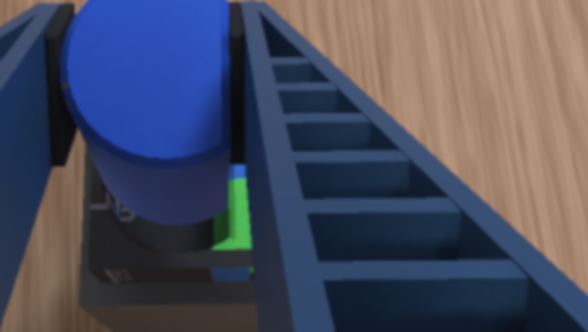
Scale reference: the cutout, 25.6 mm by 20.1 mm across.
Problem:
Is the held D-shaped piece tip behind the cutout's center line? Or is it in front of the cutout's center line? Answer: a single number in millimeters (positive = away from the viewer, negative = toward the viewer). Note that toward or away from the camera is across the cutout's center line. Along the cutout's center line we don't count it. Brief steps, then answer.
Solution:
Lower end at (178, 142), cutout at (183, 173)
Gap along the axis ≈ 13.9 mm
Pushed straight in, it lands at (184, 165)
Its miss has a component of 7.0 px away from the viewer
Scale that way ≈ 5.92 px/mm
Offset = 7.0 / 5.92 = 1.2 mm
=> 1.2

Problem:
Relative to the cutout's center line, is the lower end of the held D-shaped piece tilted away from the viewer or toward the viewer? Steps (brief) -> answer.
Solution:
If it were straight, the held D-shaped piece would be seen about 17° from end-on
It's seen about 15° from end-on
Its rear end leans 17 - 15 = 2° toward the viewer, so its lower end points away from the viewer
=> away

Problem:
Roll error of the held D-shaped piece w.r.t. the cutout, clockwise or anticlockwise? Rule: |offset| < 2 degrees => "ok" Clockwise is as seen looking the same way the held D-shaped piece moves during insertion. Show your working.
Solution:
Across its lower end, its midline runs from (119, 142) to (236, 141)
Matched to the cutout, that would run from (119, 142) to (236, 141)
So it's rolled about 0°
=> ok

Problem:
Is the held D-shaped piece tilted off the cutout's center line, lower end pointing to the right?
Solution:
no
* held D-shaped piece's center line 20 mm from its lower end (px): (173, 104)
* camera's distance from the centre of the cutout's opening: 16.5 cm
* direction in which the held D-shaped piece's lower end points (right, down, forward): [0.01, 0.38, 0.93]
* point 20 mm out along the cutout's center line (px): (174, 139)
